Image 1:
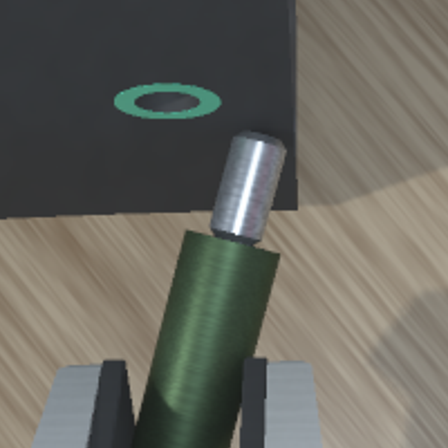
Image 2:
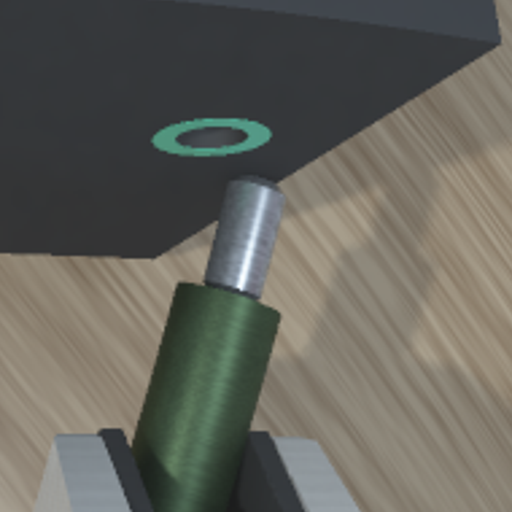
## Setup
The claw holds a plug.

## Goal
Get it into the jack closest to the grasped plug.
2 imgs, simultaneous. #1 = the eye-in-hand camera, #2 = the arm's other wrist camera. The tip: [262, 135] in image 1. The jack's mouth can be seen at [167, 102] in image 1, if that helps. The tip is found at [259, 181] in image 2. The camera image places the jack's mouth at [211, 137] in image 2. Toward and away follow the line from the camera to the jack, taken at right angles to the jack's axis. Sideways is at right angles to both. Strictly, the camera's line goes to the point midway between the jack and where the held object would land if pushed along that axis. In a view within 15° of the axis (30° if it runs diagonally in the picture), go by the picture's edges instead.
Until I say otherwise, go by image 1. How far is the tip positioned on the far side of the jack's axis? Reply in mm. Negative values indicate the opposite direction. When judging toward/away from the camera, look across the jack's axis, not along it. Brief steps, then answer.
Image 1: tip at [262, 135], jack at [167, 102]
Image 2: tip at [259, 181], jack at [211, 137]
Let g be the gap along the axis, d the offset away from image 1's camera, and s the offset to the right in image 1
s ≈ 9.1 mm
In image 1 it looks 3.3 mm out along the axis: 0.94 g + 0.33 d - 0.01 s = 3.3
In image 2 it looks 4.0 mm across the axis (right is positive): -0.5 d + 0.87 s = 4.0
Solving: g = 0.9 mm, d = 7.8 mm
Answer: 7.8
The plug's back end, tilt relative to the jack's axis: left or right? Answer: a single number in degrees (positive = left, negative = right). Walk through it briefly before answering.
Tip at [262, 135]
30 mm back along its center line: [186, 423]
If it were straight, that would be at [263, 436]
The difference has a component of 76.6 px left
At about 10.11 px/mm, that's 76.6 / 10.11 = 7.6 mm
Its back end leans asin(7.6 / 30) = 15° that way, so its tip points right
Answer: 15
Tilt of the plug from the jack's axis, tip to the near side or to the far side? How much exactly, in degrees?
13 deg to the near side
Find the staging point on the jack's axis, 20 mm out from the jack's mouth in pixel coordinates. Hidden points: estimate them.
[164, 312]
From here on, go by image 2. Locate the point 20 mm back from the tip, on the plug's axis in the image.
[202, 396]
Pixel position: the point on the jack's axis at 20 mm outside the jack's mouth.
[230, 378]
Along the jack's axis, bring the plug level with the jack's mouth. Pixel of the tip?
[258, 173]
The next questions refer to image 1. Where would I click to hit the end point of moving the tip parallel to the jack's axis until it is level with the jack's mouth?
[262, 128]
